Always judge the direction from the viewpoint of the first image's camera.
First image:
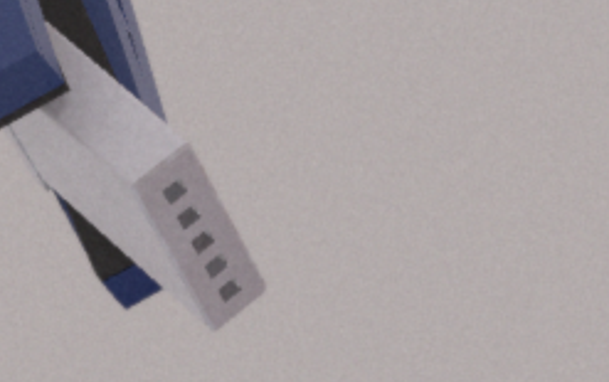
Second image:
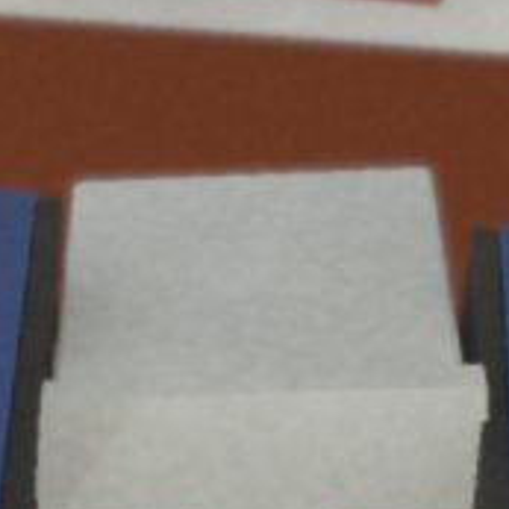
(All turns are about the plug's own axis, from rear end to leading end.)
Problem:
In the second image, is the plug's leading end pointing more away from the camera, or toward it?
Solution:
away

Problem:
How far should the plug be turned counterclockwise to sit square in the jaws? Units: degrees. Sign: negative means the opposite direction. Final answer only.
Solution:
7
